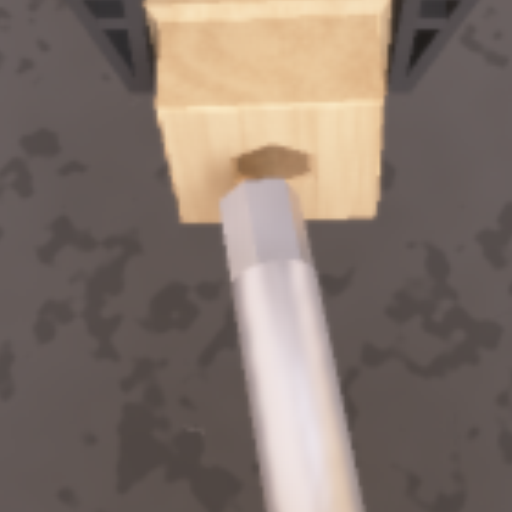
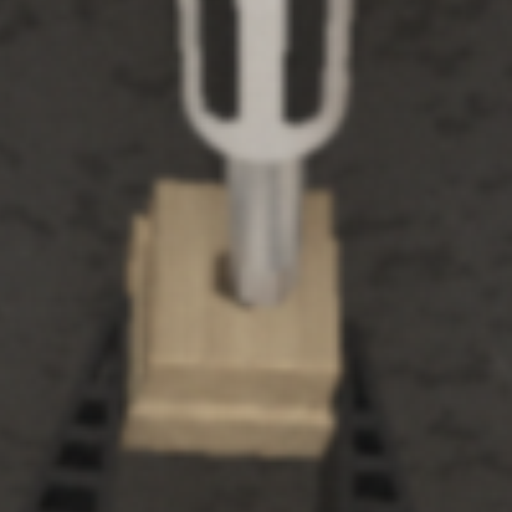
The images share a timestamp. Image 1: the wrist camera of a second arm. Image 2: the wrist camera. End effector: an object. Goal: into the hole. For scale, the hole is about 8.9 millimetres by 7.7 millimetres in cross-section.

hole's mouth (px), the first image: [274, 169]
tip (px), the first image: [258, 194]
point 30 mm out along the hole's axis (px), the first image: [279, 442]
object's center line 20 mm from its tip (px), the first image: [290, 375]
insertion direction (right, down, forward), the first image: [-0.01, -0.83, 0.55]
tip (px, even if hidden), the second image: [264, 279]
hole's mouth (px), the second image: [245, 271]
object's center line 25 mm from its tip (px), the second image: [265, 172]
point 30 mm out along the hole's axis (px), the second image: [283, 144]
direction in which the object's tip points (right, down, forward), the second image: [0.00, 0.66, 0.75]
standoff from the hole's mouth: 5 mm
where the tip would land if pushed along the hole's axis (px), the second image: [258, 298]
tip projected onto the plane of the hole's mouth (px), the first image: [258, 153]

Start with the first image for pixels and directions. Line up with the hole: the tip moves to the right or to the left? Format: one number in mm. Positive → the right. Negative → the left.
2

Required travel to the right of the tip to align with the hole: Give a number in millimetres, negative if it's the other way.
2

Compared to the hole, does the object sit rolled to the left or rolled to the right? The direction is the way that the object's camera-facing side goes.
left

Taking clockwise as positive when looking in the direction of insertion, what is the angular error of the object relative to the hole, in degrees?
-19°

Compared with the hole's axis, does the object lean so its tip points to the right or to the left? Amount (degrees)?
8° left

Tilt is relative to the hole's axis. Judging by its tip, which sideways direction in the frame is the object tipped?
Left

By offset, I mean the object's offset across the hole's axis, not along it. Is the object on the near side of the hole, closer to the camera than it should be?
Yes

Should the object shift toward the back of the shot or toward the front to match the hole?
Toward the back

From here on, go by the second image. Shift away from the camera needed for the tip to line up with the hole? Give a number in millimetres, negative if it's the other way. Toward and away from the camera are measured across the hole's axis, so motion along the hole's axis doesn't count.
3

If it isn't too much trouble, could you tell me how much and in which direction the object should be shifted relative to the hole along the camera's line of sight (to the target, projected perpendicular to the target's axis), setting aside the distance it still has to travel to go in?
3 mm away from the camera
